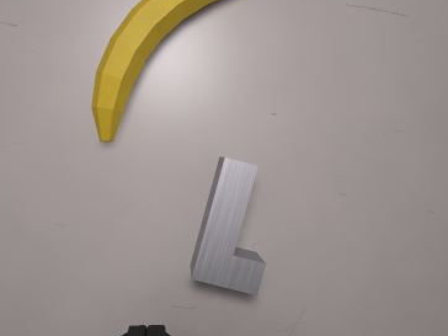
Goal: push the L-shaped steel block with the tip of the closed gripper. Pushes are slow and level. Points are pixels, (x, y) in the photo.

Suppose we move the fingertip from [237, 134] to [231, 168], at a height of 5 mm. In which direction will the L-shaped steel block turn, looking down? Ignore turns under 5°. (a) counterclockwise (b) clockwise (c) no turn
c
